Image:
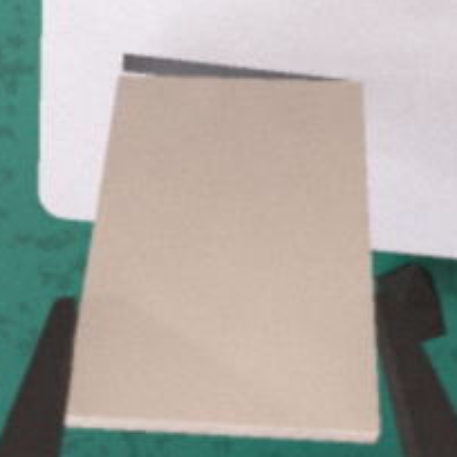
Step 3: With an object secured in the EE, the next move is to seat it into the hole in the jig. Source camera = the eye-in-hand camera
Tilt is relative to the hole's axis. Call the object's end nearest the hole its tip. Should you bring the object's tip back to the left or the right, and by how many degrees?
The left, 9°
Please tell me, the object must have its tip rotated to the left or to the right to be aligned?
To the left.
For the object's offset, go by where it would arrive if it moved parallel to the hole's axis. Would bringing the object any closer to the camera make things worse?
Yes
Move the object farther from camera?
Yes
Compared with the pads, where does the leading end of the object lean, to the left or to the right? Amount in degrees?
4 degrees right
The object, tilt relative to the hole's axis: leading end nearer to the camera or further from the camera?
nearer
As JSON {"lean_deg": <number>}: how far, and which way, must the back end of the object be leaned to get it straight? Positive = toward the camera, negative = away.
{"lean_deg": 22}
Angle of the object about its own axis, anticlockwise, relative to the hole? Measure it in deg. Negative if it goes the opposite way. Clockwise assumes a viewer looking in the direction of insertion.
8
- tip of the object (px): [239, 84]
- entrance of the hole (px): [236, 75]
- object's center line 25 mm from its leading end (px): [232, 199]
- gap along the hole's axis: 0.0094 m
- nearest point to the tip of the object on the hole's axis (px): [240, 94]
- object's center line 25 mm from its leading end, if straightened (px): [249, 145]
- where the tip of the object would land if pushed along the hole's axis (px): [236, 65]
